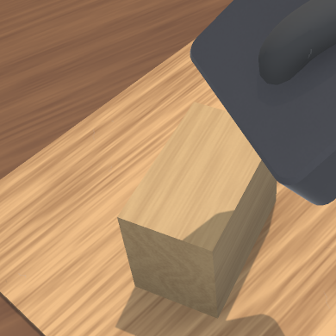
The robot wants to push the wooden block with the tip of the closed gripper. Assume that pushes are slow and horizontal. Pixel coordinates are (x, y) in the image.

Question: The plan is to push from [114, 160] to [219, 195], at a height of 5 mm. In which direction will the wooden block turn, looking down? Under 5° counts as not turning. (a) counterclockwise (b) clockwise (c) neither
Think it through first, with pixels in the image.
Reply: In the image, it goes mostly right.
The center of mass is at [205, 208]. Projected to the push's height, it's at [208, 235].
The push's line passes above the center of mass.
Pushing right, above the center of mass, turns it clockwise.
Answer: b
